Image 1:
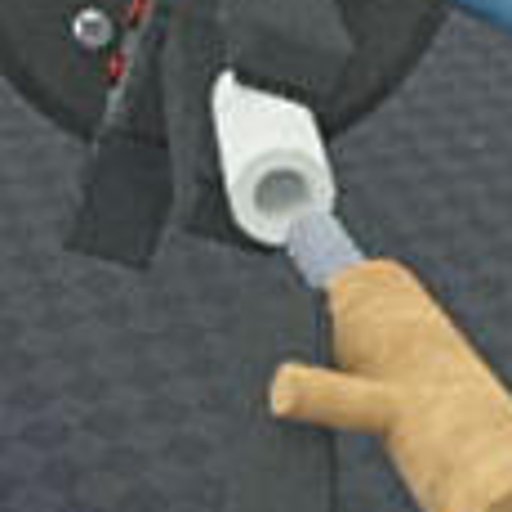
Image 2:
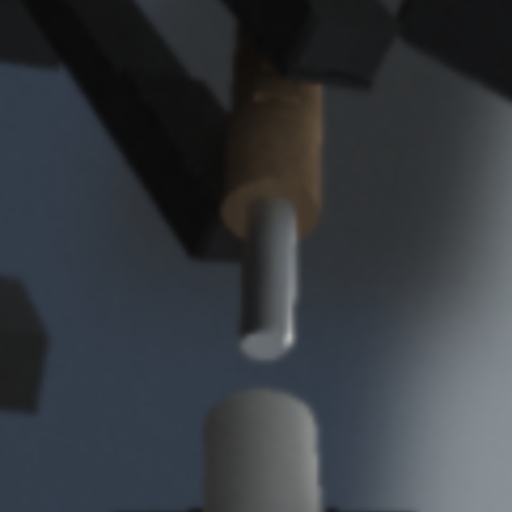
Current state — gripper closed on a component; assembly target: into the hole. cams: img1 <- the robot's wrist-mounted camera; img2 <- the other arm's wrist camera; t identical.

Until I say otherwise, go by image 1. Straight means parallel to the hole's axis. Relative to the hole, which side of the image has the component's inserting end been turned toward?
Left
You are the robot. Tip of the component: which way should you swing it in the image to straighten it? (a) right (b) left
a
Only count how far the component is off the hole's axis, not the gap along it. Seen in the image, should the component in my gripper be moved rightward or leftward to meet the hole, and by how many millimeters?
Leftward, 1.3 mm
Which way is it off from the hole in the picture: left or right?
Right
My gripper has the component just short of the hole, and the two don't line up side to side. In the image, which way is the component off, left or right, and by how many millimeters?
Right, 1.3 mm
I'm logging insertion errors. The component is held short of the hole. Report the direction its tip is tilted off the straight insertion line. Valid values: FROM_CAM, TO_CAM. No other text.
TO_CAM
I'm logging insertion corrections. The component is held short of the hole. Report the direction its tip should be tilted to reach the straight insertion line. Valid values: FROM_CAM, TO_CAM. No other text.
FROM_CAM
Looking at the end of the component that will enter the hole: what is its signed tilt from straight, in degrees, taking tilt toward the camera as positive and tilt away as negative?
2.7°
